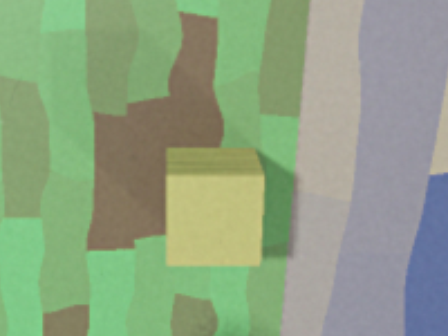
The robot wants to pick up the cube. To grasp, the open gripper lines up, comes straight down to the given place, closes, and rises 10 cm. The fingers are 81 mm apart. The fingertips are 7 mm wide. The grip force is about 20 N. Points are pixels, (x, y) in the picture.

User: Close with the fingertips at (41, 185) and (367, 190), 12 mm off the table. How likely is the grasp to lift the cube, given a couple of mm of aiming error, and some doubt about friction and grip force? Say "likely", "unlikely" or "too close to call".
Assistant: likely
